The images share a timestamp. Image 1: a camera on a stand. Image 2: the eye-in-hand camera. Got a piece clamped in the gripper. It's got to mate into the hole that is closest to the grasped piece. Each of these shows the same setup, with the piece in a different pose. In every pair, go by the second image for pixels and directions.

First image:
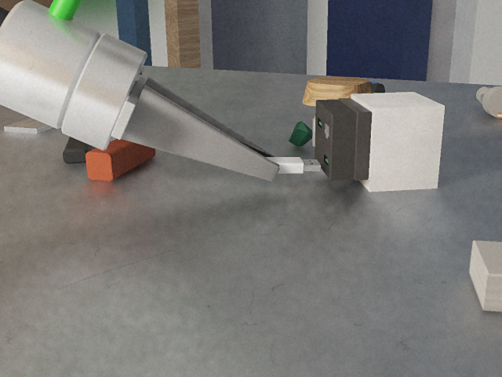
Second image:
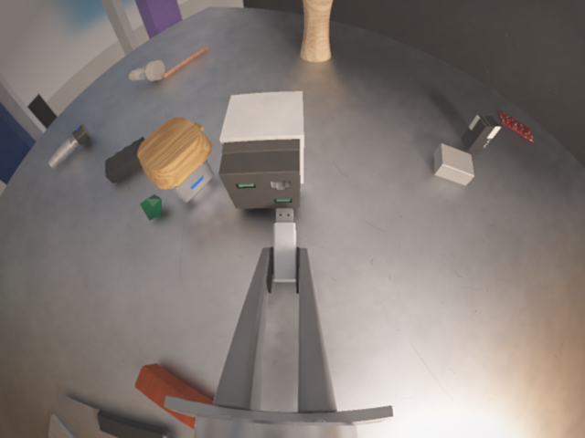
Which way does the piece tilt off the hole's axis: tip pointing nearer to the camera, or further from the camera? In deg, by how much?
3° further
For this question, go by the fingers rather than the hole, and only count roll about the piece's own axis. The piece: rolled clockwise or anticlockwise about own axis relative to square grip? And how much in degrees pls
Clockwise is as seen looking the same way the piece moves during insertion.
4° clockwise
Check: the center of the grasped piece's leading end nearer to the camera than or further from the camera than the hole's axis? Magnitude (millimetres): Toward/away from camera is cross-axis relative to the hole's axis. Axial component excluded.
3 mm further
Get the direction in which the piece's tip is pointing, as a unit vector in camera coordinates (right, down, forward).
[-0.03, -0.89, 0.45]
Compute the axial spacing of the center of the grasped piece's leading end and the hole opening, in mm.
5

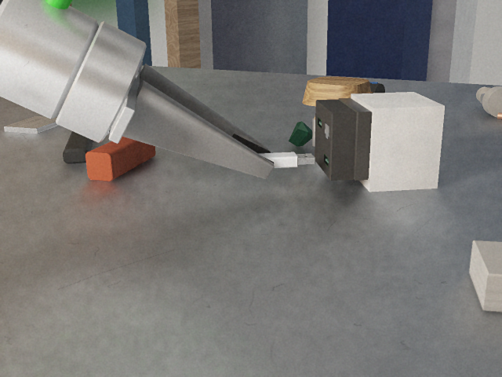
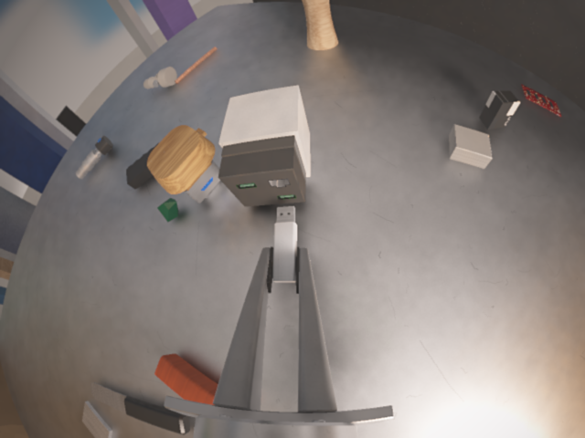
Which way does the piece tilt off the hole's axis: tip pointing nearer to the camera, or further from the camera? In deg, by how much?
0°
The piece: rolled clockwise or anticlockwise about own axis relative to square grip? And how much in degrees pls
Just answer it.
11° anticlockwise
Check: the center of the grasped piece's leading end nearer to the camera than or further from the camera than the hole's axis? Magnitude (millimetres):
2 mm nearer
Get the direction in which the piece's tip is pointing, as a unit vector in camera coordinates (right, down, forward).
[0.00, -0.94, 0.34]
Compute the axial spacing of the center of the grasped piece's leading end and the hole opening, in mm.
9

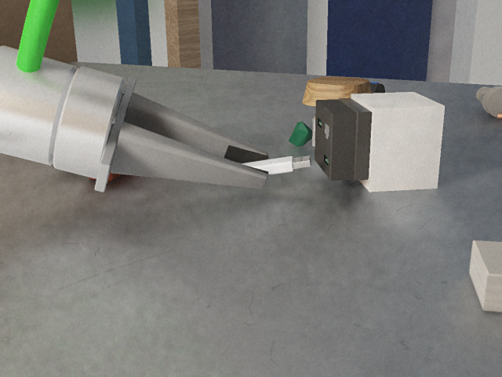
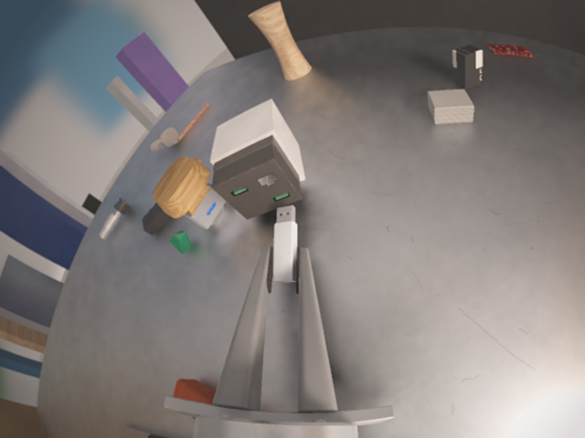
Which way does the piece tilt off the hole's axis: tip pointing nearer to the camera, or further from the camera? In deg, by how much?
14° nearer
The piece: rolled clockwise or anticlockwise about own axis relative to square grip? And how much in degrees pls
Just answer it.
23° anticlockwise
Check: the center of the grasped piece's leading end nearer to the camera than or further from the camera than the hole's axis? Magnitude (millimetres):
2 mm nearer
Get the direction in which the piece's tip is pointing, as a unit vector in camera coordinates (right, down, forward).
[0.00, -0.94, 0.34]
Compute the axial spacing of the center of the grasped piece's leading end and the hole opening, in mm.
12

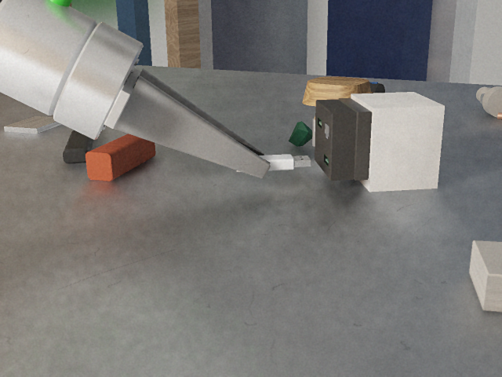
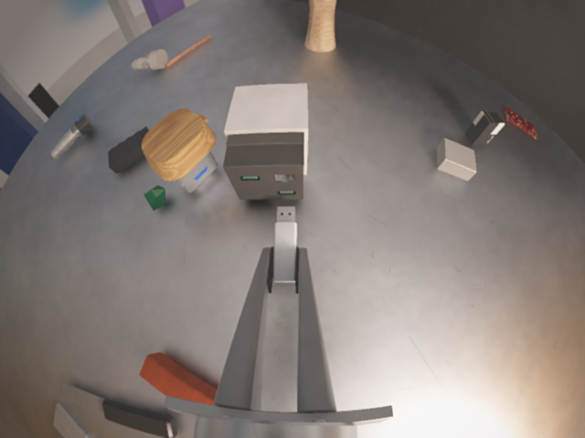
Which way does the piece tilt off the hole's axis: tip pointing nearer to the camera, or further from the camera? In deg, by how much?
0°
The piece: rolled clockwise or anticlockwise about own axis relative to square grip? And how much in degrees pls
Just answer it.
0°
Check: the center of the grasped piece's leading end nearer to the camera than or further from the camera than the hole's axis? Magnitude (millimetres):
0 mm
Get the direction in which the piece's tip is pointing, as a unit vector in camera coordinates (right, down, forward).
[0.00, -0.94, 0.34]
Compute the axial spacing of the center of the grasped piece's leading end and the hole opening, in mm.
12
